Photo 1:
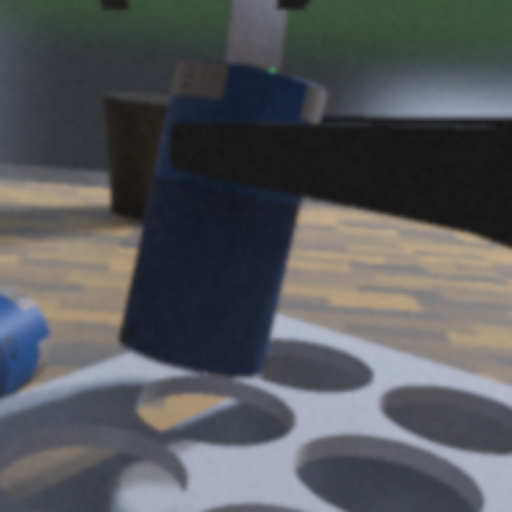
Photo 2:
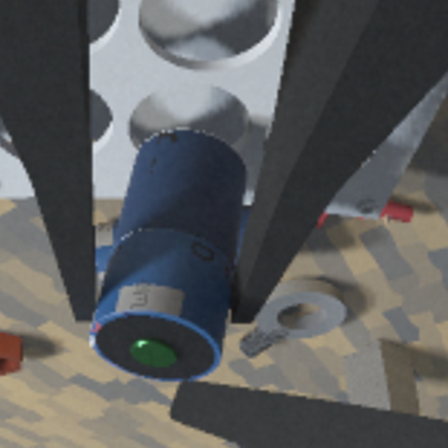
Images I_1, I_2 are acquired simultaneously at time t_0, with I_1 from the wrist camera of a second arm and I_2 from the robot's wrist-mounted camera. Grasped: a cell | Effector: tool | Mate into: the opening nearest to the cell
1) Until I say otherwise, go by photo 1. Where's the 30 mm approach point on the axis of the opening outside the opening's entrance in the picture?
(233, 241)
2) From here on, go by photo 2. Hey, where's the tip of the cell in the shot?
(191, 169)
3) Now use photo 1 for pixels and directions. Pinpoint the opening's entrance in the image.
(214, 407)
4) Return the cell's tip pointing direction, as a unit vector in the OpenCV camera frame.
[-0.21, 0.97, 0.08]
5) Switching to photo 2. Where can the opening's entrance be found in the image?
(190, 128)
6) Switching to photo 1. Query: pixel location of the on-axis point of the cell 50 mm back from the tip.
(252, 76)
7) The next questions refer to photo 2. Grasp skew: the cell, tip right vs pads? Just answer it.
yes
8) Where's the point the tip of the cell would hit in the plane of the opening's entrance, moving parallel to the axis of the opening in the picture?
(189, 146)
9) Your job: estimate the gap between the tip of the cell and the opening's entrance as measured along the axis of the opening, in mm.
7.7 mm
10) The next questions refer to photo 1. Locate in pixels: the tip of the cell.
(189, 356)
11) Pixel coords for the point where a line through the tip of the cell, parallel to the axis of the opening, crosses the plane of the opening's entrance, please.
(185, 397)
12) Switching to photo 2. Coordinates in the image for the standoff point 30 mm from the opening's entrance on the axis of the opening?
(199, 226)
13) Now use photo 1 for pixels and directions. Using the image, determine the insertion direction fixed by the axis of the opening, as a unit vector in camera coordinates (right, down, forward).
[-0.09, 0.97, 0.23]
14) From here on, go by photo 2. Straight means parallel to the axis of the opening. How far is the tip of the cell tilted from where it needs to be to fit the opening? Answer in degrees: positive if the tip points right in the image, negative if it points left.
+11°
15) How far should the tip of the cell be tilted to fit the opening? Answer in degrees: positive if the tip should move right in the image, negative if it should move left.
-11°
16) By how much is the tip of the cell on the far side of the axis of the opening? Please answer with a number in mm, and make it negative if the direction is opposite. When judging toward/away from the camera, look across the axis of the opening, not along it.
6.0
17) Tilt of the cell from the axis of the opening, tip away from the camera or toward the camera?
away
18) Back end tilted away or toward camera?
toward
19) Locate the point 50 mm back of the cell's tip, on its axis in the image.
(154, 350)
